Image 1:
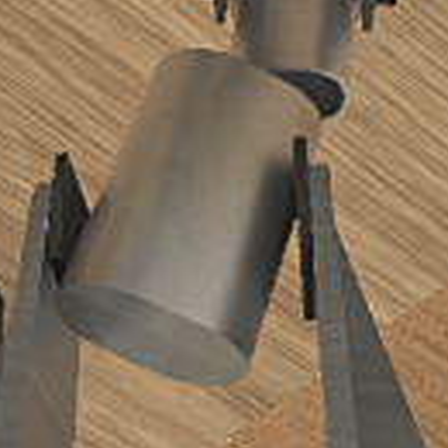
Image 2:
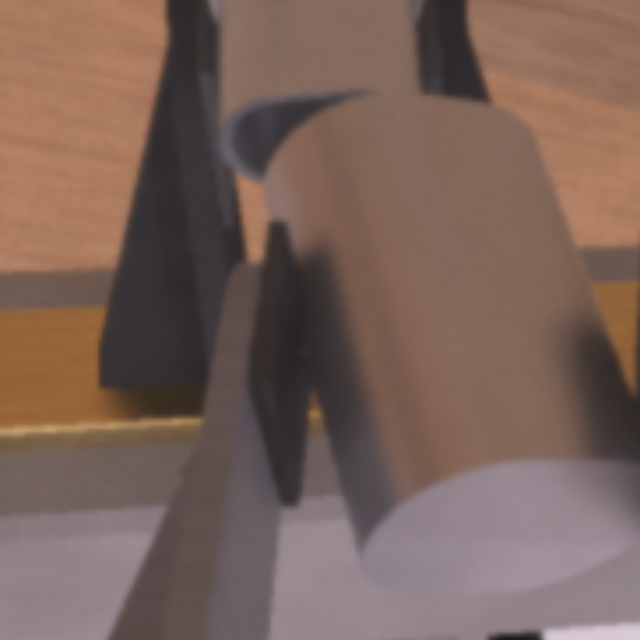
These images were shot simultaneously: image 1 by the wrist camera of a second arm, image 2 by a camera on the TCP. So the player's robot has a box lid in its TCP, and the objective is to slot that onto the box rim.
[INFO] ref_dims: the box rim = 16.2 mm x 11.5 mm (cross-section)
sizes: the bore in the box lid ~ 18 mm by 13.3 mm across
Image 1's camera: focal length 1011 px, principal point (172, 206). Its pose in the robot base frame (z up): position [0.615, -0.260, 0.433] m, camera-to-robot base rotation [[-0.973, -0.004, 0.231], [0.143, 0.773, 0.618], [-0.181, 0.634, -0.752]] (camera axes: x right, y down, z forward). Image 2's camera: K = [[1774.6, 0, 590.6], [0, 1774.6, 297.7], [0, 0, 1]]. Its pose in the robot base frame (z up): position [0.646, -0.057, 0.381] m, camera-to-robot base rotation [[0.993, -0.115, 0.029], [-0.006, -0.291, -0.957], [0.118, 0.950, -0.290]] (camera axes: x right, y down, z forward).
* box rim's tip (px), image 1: (287, 97)
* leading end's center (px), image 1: (236, 105)
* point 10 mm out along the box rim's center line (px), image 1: (281, 160)
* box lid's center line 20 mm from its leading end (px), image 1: (187, 236)
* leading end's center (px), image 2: (402, 170)
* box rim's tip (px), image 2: (322, 140)
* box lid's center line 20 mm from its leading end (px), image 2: (467, 373)
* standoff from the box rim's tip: 2.7 mm
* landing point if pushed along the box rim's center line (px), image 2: (401, 145)
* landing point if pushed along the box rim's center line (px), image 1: (238, 89)
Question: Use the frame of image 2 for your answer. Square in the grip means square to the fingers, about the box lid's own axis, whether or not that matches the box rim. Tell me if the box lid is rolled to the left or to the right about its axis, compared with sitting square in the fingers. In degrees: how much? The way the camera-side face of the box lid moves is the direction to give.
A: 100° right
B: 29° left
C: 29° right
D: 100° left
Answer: C
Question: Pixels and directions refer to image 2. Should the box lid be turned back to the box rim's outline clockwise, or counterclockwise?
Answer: counterclockwise
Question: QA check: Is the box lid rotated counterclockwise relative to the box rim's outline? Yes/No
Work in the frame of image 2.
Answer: No
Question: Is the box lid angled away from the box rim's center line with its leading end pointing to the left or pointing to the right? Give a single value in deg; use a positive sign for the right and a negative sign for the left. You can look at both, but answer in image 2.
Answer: -11
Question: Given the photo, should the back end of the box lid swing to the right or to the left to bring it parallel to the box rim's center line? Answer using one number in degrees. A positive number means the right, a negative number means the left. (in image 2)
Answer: -11
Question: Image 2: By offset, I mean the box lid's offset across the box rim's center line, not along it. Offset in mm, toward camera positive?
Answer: -1.0 mm
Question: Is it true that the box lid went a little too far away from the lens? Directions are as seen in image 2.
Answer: Yes
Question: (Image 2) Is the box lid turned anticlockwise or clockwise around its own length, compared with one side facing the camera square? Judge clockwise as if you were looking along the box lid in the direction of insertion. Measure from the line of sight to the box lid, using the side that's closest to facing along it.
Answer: clockwise
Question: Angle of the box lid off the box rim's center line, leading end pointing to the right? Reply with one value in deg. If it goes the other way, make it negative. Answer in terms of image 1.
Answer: 11
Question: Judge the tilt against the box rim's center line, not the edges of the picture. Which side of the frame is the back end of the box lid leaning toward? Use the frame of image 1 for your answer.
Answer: Left
